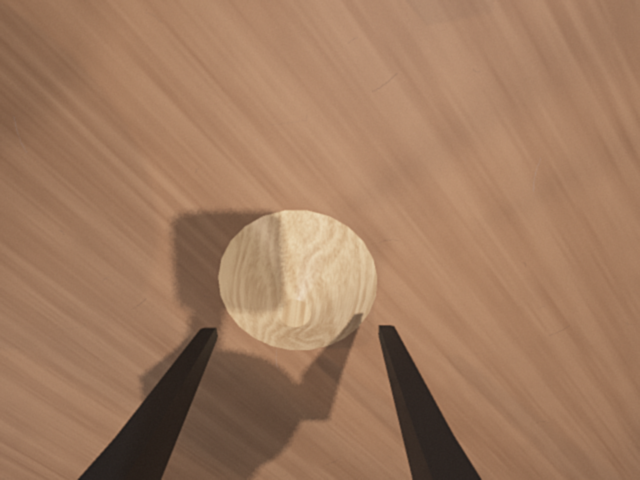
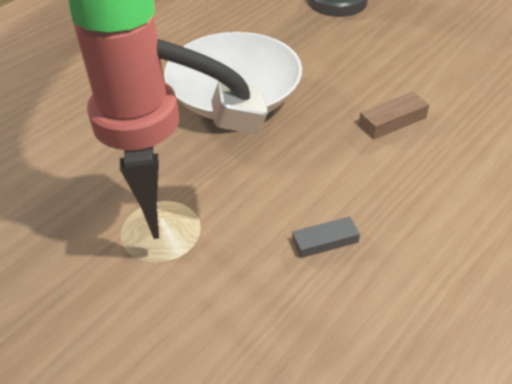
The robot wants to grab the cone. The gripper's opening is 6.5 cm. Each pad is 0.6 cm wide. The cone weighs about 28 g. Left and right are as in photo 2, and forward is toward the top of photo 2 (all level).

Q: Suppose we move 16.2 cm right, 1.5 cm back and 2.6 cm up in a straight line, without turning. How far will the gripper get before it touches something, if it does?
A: All the way
